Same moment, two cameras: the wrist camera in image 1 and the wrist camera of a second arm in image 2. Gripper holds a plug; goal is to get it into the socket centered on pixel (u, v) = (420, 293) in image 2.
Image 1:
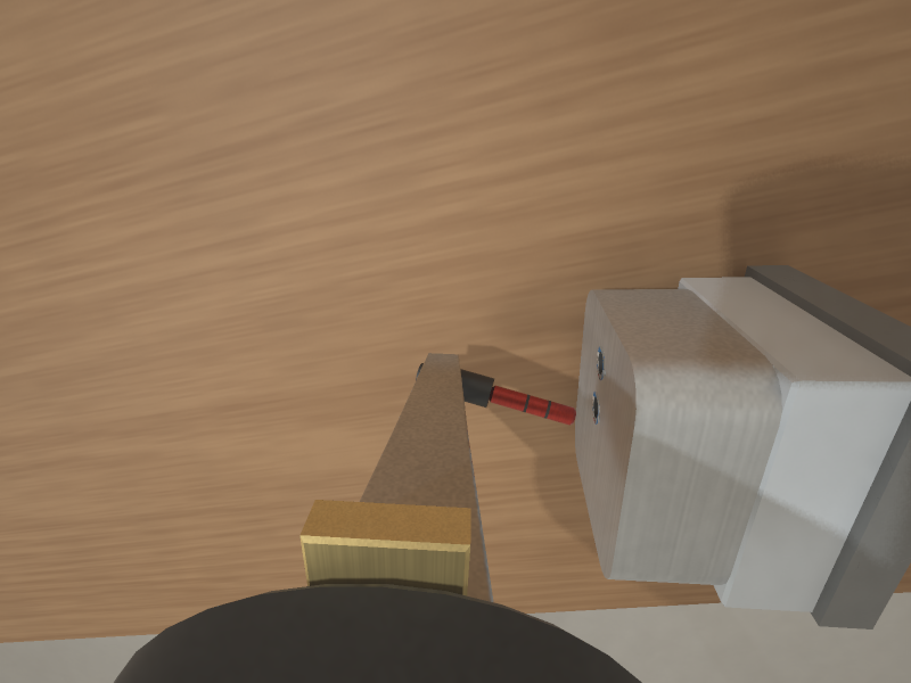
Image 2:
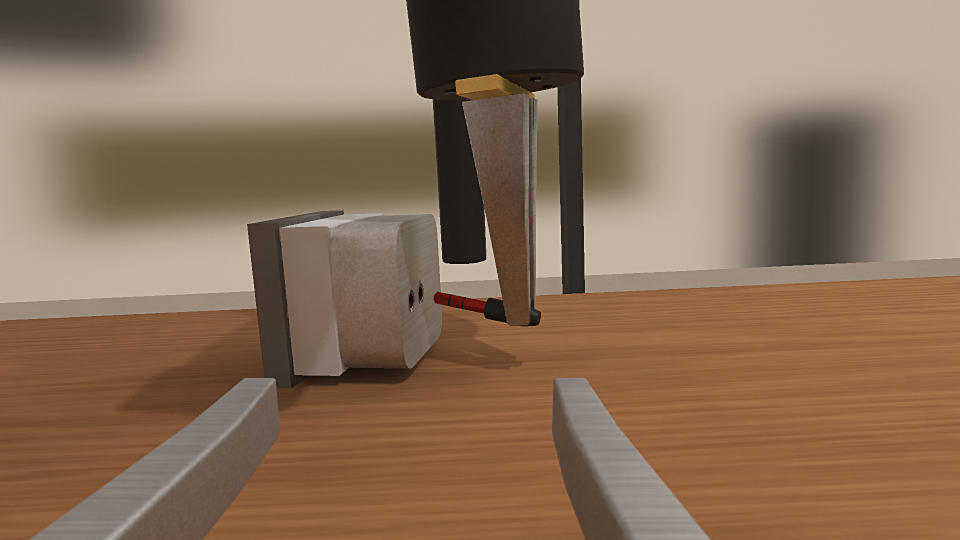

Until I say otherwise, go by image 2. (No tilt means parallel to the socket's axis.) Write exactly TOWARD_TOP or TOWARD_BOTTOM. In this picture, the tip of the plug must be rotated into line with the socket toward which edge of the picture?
TOWARD_BOTTOM
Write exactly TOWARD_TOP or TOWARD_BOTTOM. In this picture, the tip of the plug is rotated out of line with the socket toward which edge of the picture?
TOWARD_TOP
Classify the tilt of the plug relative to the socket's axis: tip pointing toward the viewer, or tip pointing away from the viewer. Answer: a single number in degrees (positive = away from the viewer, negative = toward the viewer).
11
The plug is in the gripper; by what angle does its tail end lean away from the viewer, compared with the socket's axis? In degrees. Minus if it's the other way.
-11
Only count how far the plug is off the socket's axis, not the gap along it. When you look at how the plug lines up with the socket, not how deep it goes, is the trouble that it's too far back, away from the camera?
Yes
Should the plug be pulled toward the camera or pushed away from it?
pulled
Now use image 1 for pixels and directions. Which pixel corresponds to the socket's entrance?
(595, 407)
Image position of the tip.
(574, 417)
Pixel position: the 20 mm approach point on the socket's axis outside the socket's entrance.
(534, 406)
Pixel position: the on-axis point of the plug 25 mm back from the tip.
(504, 397)
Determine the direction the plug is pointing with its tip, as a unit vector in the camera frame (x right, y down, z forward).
[0.96, 0.26, -0.13]
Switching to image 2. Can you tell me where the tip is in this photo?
(435, 297)
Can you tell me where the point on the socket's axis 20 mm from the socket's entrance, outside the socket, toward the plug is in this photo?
(458, 293)
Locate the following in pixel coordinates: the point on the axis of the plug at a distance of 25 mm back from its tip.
(479, 306)
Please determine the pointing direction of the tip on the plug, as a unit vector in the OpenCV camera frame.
[-0.92, -0.17, 0.37]
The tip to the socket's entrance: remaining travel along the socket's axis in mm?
6.0 mm
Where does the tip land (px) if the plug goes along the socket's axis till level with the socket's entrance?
(424, 297)
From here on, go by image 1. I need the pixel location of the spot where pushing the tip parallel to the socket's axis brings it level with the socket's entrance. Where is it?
(592, 417)
